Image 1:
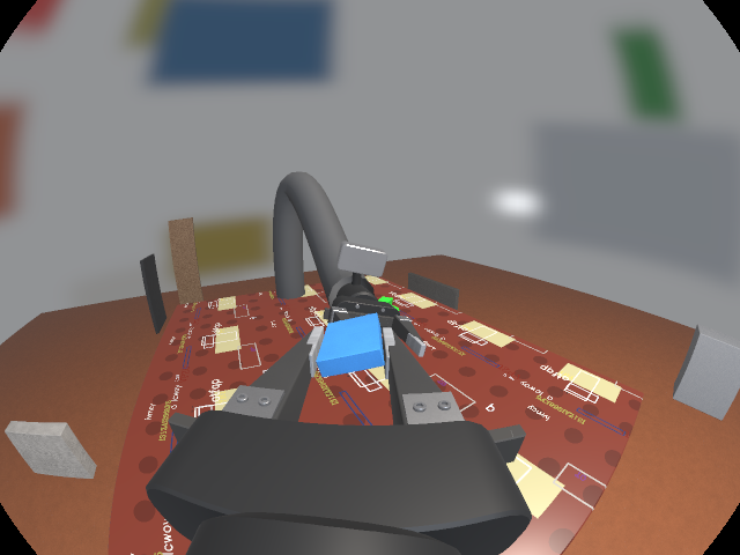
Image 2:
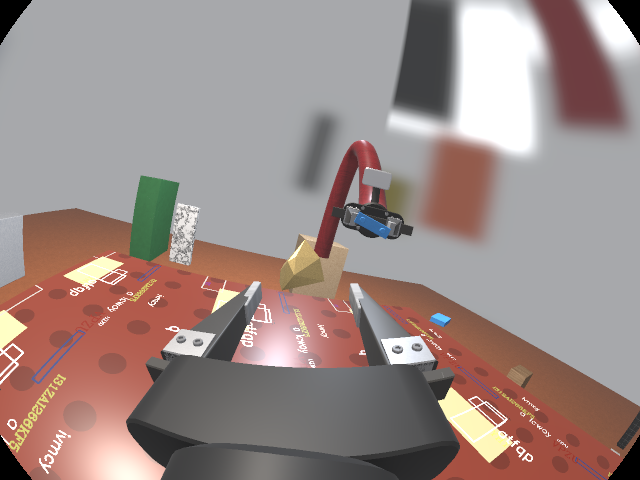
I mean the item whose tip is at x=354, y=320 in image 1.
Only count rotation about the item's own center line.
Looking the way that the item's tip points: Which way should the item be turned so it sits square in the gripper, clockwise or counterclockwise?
Clockwise

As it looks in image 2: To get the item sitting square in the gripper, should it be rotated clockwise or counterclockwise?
Counterclockwise

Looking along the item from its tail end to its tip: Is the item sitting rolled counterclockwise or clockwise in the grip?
Counterclockwise

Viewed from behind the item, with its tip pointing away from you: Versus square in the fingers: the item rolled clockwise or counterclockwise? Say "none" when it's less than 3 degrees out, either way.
Counterclockwise
